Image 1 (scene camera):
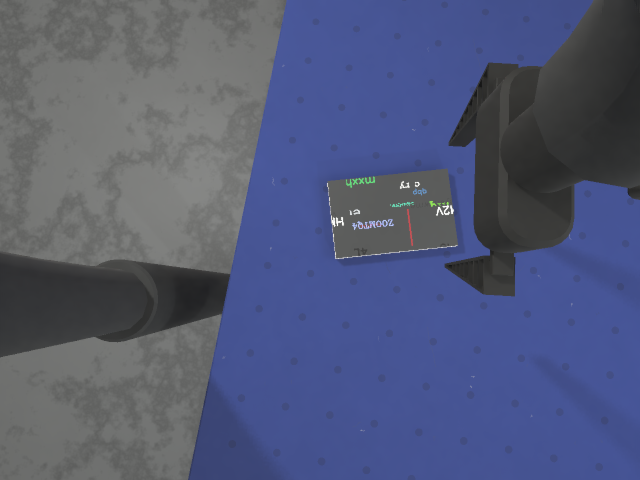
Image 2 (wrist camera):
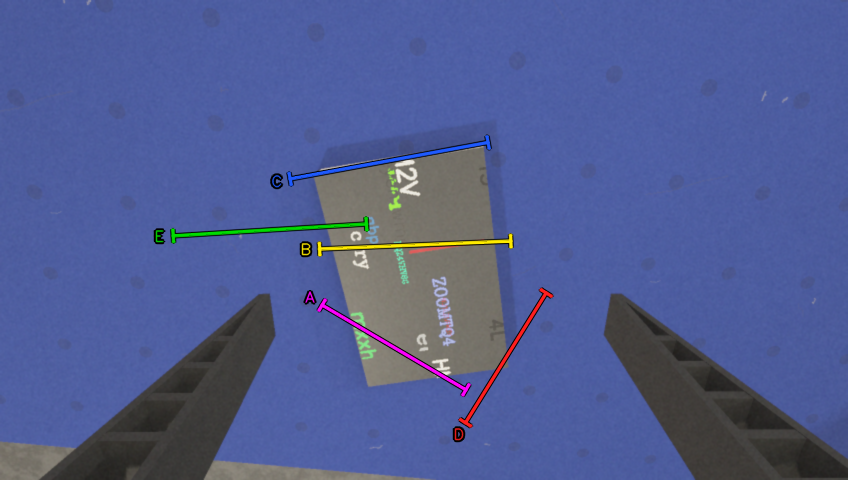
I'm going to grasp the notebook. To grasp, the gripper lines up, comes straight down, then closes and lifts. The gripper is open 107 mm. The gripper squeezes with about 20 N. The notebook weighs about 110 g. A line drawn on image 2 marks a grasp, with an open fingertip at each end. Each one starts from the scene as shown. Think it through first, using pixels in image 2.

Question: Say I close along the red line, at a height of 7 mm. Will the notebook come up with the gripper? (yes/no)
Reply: Open fingertips: (465, 422) and (546, 292)
Way in: clear.
The fingers overlap it by 5 mm from their tips.
They meet a corner or a slope.
That's too steep for friction to hold.
Answer: no

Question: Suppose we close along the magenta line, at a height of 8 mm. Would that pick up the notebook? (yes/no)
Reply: Open fingertips: (322, 305) and (465, 389)
Way in: clear.
The fingers overlap it by 4 mm from their tips.
They meet a corner or a slope.
That's too steep for friction to hold.
Answer: no

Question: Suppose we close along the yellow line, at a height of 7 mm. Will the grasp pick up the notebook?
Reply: Open fingertips: (319, 249) and (510, 241)
Way in: clear.
The fingers overlap it by 5 mm from their tips.
Width at the pads: 90 mm
Once gripped, the pads press on it about 5° from head-on.
Weight: about 110 g
Center of mass: (419, 275), 20 mm horizontally from the middle of where it's gripped
The pads can hold that.
Answer: Yes

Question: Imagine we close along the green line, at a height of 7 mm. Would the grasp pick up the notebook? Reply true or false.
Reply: Open fingertips: (173, 235) and (366, 224)
Way in: a finger hits the notebook at (373, 239).
Answer: false
